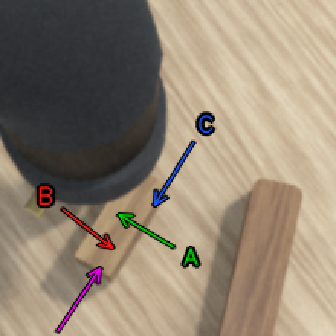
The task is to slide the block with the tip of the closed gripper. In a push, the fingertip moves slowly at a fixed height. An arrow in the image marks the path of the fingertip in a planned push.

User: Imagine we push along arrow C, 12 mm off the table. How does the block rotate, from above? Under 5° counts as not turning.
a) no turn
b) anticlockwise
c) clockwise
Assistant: c
